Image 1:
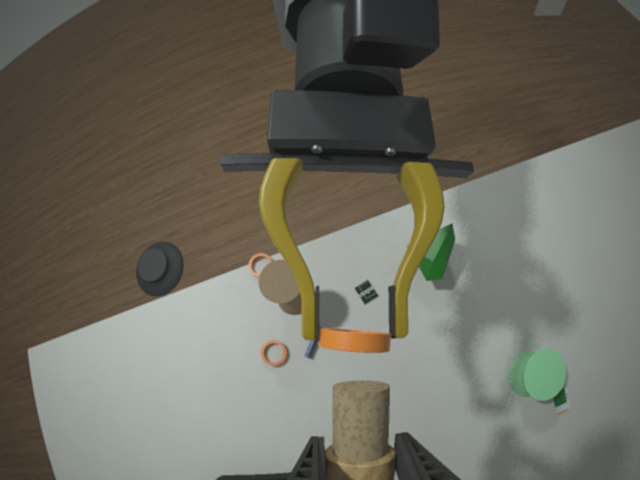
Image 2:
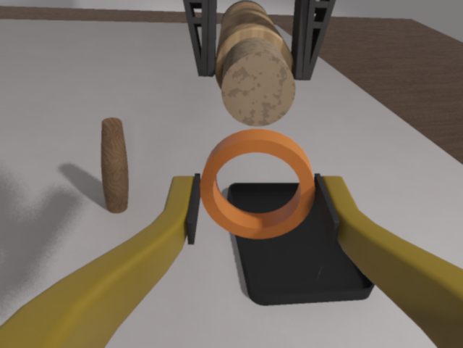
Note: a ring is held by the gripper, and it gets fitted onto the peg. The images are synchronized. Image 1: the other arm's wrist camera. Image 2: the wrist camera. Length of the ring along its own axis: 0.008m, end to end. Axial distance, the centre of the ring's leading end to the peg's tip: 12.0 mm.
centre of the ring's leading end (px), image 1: (354, 348)
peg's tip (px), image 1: (361, 386)
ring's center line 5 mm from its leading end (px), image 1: (355, 337)
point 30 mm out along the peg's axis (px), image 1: (361, 306)
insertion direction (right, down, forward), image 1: [0.00, 0.98, -0.20]
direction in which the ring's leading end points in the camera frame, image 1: [-0.09, 0.97, -0.21]
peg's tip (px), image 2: (258, 91)
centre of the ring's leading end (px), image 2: (257, 178)
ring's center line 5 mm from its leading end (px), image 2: (257, 187)
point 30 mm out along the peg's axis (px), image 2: (266, 130)
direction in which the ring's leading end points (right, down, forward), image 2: [0.09, -0.47, 0.88]
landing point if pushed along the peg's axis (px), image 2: (255, 160)
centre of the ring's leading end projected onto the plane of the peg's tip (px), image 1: (354, 375)

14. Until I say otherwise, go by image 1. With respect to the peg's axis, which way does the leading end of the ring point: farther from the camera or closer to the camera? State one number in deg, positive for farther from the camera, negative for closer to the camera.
-1.0

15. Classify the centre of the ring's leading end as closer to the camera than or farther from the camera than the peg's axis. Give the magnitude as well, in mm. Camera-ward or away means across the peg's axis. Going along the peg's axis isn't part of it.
21.8 mm farther

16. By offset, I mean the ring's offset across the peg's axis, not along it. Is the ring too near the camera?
No

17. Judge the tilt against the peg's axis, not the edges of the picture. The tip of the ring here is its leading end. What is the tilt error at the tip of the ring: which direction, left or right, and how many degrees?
Left, 5.2°

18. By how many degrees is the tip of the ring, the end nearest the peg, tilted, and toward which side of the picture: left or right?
5.2° to the left

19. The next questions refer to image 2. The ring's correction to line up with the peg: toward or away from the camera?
Toward

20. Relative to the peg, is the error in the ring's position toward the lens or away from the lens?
Away from the lens

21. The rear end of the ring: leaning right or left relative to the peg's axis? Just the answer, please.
left

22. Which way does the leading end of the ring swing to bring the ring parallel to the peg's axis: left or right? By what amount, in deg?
5.3° left
